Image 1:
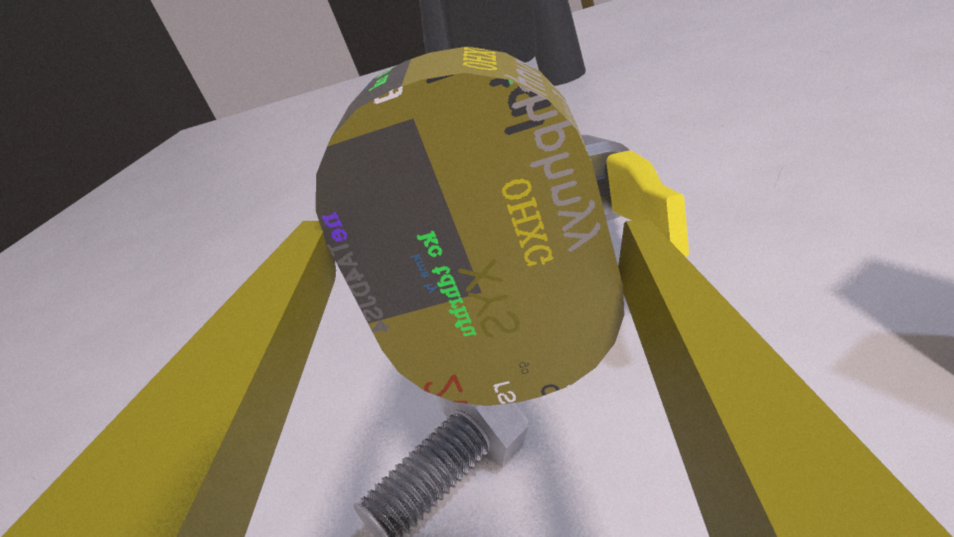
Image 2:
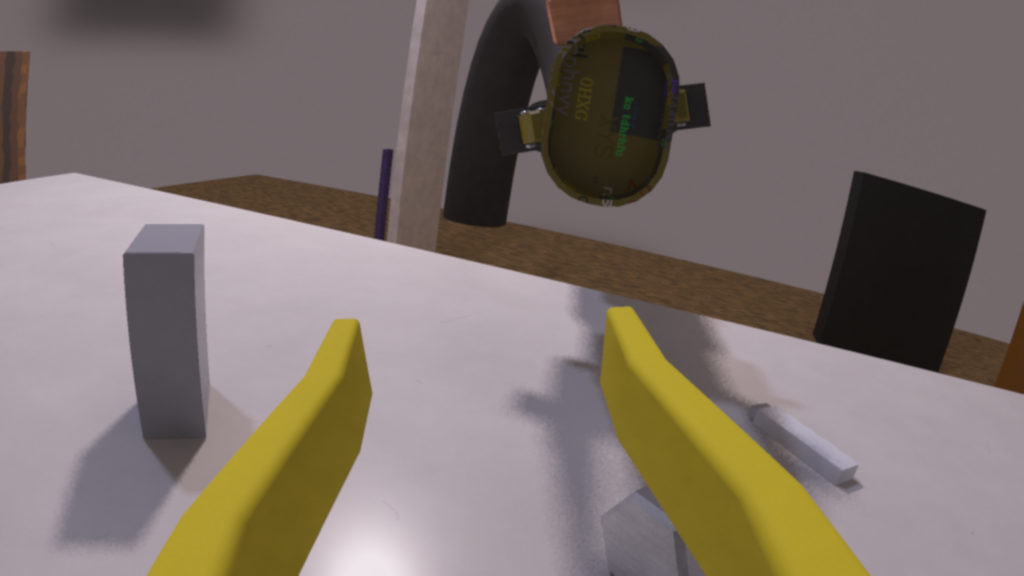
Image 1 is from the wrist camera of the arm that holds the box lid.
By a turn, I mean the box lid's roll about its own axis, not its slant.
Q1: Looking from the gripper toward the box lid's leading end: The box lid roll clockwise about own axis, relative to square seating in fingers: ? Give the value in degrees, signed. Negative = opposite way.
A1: -18
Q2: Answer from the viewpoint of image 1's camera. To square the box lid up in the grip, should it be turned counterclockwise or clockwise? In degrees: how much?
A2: 18 degrees clockwise
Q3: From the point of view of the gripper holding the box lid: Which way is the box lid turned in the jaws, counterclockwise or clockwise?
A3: Counterclockwise
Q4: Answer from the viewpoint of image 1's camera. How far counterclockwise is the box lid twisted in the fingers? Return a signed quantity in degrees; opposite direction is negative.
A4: 18
